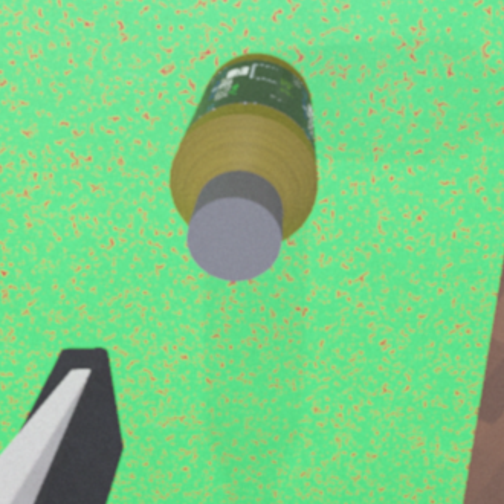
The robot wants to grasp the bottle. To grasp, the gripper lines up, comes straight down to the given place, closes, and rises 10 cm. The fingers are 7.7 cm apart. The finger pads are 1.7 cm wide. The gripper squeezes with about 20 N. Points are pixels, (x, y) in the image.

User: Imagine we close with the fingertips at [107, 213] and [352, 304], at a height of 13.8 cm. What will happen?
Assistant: The fingers miss it, and close on air.
